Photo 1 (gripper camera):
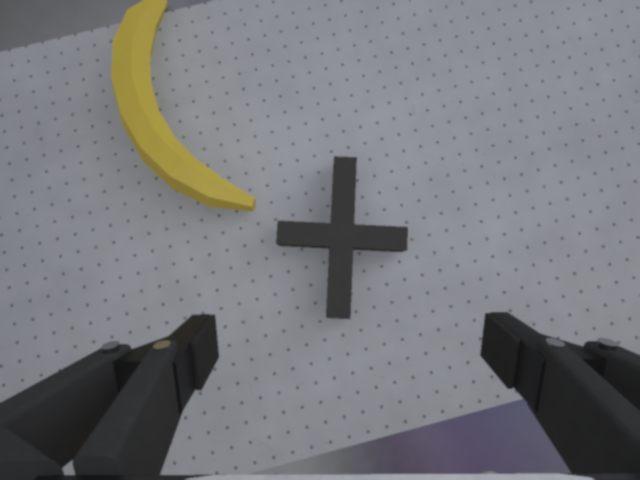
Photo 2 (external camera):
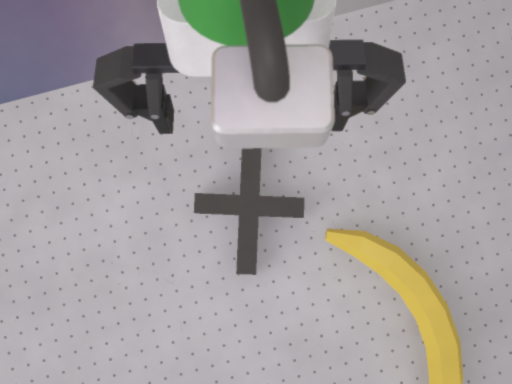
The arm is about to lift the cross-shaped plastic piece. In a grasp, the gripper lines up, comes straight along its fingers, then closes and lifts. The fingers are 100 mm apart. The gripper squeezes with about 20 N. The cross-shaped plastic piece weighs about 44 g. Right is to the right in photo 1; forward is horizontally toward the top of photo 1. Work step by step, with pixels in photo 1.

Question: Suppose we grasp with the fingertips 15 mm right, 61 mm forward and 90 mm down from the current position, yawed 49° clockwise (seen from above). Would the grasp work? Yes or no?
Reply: Open fingertips: [311, 166] and [410, 274]
Their height above the table: 16 mm
Way in: clear.
The fingers overlap it by 4 mm from their tips.
They meet a corner or a slope.
That's too steep for friction to hold.
Answer: No
